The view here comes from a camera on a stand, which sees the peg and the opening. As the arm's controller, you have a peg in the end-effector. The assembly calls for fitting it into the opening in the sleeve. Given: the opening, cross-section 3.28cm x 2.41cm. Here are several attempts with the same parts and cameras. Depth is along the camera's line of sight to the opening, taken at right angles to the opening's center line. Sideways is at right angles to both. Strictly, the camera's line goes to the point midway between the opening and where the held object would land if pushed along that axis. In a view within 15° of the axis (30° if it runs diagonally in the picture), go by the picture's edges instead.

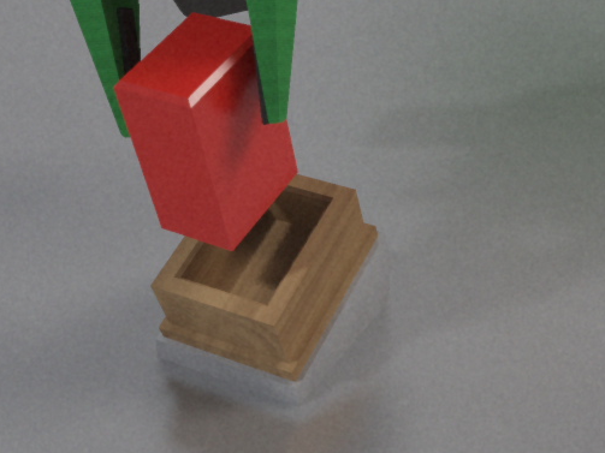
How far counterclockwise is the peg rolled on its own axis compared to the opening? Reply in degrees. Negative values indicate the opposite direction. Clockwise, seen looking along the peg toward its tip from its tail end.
-2
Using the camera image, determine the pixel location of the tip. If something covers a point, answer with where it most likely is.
(232, 203)
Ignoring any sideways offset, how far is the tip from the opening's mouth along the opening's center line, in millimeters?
11.4 mm

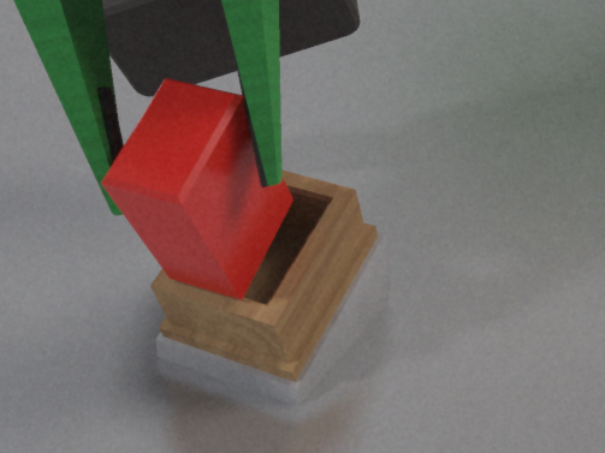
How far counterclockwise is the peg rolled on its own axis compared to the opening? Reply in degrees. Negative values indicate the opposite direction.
1
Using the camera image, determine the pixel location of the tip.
(233, 241)
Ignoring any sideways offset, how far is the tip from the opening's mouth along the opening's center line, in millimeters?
2.1 mm

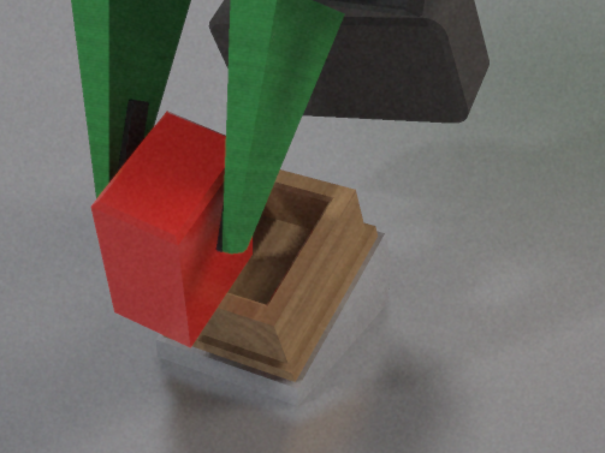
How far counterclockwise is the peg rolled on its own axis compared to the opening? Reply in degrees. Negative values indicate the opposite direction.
0
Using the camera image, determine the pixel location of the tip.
(185, 285)
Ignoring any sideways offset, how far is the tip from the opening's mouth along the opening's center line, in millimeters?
2.7 mm

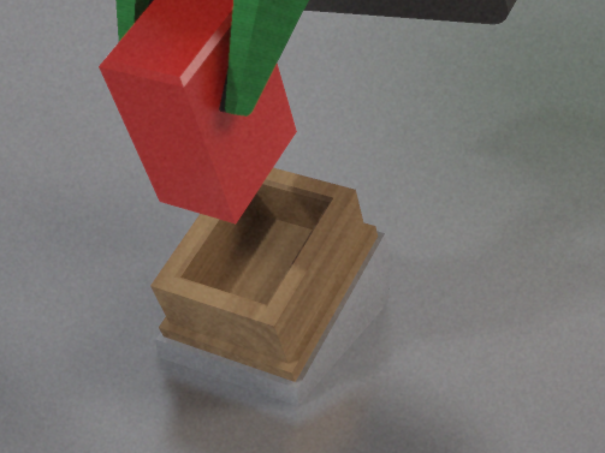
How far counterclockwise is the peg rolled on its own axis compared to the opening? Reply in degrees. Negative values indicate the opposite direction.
0
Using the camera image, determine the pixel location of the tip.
(230, 169)
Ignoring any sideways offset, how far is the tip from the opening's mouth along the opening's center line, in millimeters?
24.7 mm

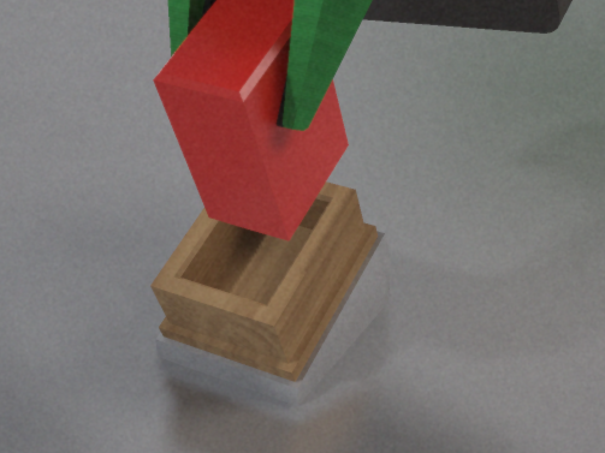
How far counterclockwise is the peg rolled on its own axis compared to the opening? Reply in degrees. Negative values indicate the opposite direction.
0
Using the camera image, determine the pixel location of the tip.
(281, 184)
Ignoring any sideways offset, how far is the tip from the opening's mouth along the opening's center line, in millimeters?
26.3 mm

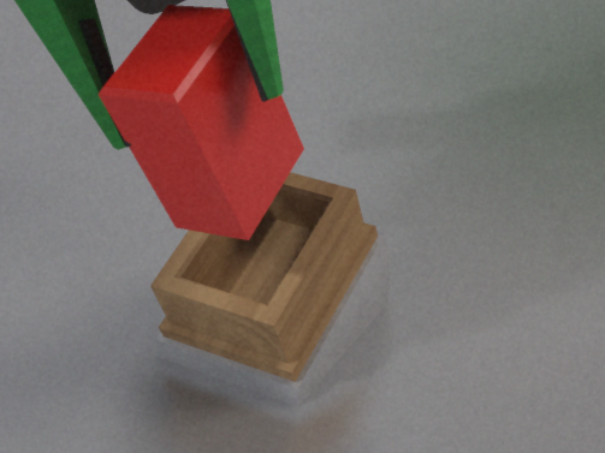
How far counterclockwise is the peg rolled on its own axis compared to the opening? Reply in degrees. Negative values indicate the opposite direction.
2
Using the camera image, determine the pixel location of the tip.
(242, 191)
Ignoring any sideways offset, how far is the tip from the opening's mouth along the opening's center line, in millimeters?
16.8 mm

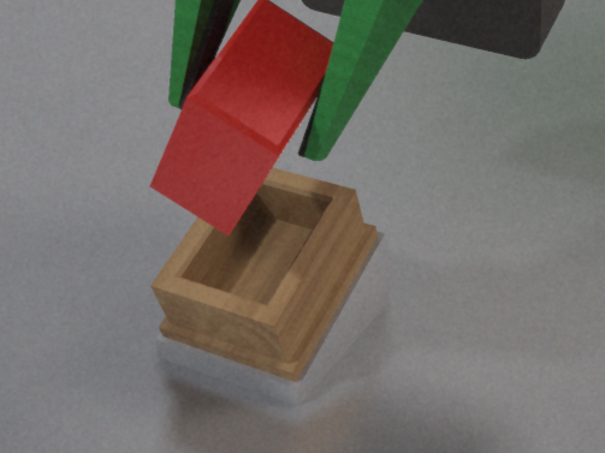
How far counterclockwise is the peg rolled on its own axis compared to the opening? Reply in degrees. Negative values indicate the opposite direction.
0
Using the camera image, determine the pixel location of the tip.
(220, 165)
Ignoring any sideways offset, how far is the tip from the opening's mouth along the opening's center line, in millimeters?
28.6 mm

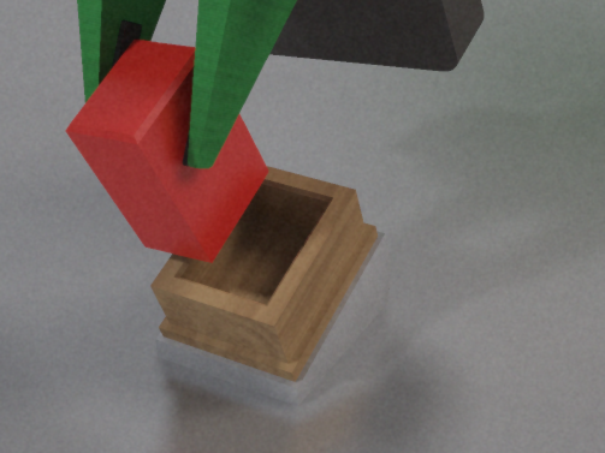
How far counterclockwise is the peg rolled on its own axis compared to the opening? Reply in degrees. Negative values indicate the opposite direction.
0
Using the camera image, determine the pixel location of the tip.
(209, 211)
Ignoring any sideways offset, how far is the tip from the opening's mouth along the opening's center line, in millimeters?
5.6 mm
